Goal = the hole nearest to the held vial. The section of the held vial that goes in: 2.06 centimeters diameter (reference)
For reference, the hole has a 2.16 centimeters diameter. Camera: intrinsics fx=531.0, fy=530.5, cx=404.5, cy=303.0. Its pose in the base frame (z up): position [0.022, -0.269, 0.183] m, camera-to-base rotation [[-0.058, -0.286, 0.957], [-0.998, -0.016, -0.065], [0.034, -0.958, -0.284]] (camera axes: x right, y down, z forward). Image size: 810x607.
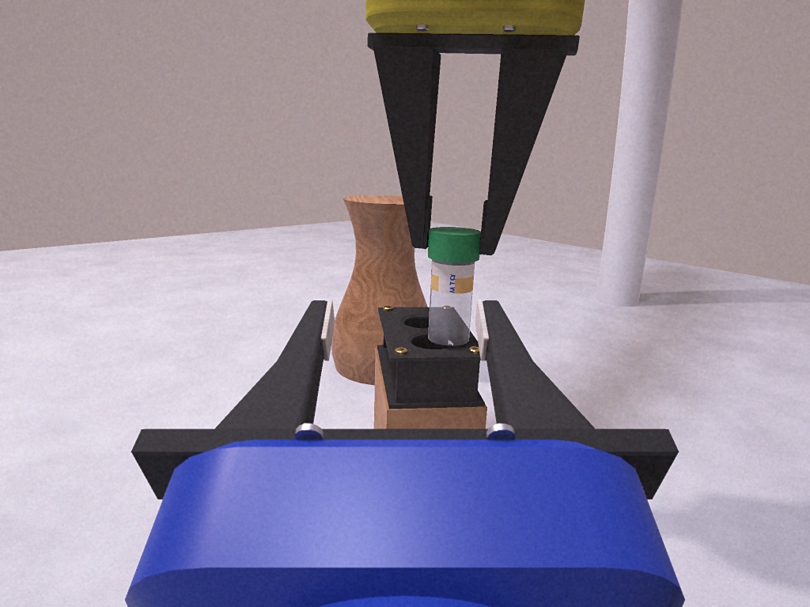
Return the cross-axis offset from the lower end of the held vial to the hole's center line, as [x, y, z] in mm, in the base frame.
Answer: [2.5, 7.8, 0.0]

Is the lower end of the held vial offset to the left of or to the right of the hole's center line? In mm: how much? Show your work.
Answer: Leading end at (448, 340), hole at (432, 340)
Gap along the axis ≈ 1.1 mm
Pushed straight in, it lands at (448, 342)
Its miss has a component of 16.0 px to the right
Scale that way ≈ 1.99 px/mm
Offset = 16.0 / 1.99 = 8.0 mm
So: 8.0 mm right

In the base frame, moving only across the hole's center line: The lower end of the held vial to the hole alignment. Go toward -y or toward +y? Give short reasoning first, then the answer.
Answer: Move to the right ≈ -8.1 mm, along [-0.14, -0.99, 0.00]
Move further from the camera ≈ 1.4 mm, along [0.99, -0.14, 0.00]
y: -8.1 × -0.99 + 1.4 × -0.14 = 7.8 mm
So: +y

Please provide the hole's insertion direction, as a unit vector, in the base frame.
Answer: [0.00, 0.00, -1.00]

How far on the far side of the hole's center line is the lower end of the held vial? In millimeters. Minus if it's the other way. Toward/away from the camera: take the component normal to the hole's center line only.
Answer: -1.4

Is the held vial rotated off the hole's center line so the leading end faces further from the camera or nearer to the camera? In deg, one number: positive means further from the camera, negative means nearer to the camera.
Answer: 0

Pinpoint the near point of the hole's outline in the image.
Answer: (431, 347)

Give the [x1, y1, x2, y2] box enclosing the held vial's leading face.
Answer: [430, 333, 466, 346]

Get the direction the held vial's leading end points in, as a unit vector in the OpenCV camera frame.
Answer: [-0.03, 0.96, 0.28]

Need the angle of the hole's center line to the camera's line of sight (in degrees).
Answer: 70

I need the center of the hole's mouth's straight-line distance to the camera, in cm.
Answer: 26.9 cm

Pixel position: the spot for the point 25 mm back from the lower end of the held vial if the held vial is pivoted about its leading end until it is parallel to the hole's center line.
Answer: (451, 292)
